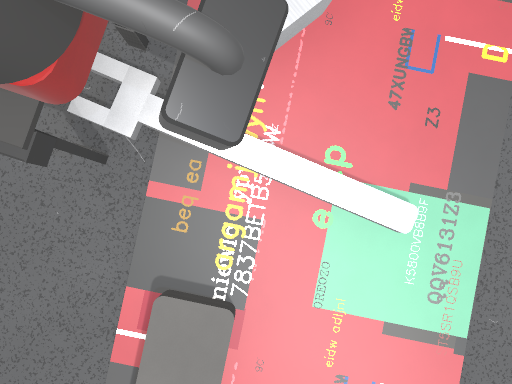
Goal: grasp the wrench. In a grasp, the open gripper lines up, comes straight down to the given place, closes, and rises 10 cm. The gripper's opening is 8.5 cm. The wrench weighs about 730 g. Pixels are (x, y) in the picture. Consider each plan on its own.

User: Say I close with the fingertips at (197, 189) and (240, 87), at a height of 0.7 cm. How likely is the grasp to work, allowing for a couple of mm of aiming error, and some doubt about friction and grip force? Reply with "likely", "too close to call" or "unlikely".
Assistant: likely

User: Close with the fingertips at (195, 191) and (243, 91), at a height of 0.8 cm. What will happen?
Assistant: It's held firmly, and lifts cleanly.

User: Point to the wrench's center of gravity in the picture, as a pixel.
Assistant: (231, 145)

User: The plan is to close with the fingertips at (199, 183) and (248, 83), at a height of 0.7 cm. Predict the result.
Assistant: It's held firmly, and lifts cleanly.
